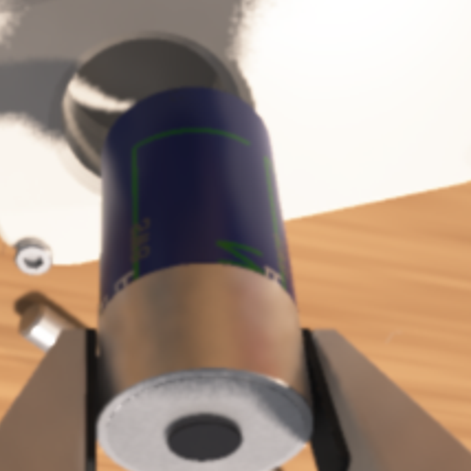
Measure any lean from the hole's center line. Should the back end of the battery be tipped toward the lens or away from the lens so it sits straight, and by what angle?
Toward the lens, 8°

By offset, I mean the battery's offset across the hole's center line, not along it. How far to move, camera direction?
2 mm toward the camera.

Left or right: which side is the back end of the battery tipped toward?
Left

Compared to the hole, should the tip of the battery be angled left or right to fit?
Left.

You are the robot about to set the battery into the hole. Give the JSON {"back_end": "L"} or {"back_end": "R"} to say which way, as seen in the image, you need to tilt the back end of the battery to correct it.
{"back_end": "R"}

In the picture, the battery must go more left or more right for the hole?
More left
